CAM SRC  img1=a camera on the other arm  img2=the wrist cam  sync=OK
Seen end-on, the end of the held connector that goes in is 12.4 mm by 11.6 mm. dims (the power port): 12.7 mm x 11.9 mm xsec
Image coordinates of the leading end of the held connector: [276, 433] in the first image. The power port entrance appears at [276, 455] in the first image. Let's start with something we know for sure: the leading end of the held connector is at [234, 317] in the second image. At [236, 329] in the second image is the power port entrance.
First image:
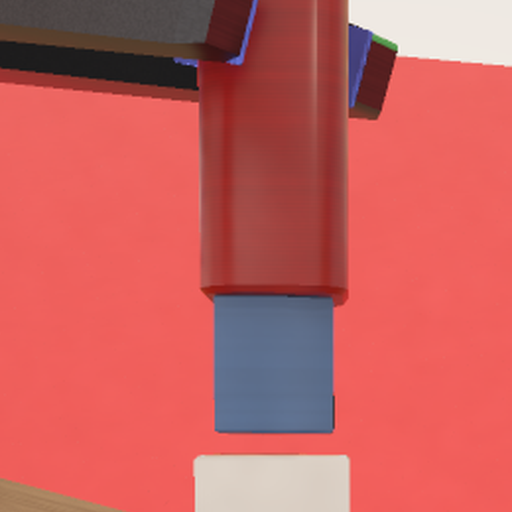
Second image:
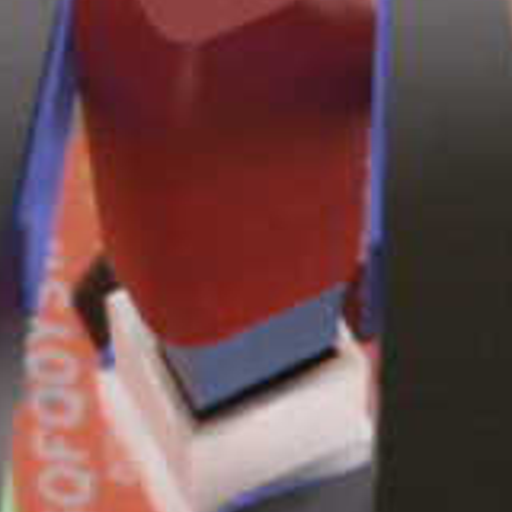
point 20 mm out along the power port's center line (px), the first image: [275, 257]
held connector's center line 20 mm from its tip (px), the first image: [276, 235]
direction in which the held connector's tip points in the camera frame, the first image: [0.00, 1.00, 0.08]
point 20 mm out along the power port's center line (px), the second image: [231, 212]
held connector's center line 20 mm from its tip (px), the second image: [229, 198]
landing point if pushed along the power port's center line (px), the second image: [234, 329]
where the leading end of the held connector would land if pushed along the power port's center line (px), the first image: [276, 455]
